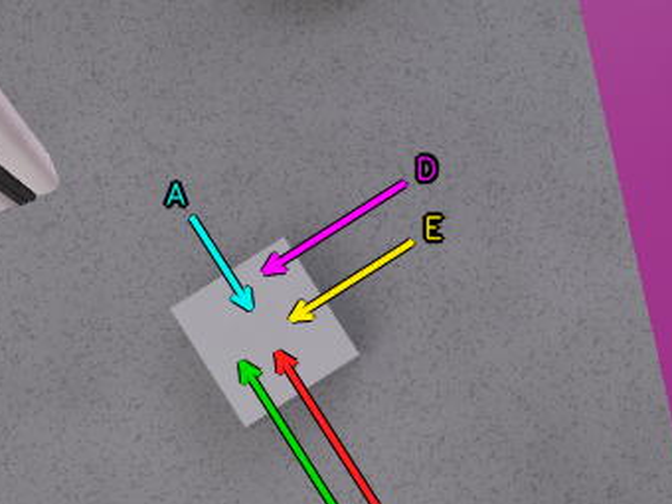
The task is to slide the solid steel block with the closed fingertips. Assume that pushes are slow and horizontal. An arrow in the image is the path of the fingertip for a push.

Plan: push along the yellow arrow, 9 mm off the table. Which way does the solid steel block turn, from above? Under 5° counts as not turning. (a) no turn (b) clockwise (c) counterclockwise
a
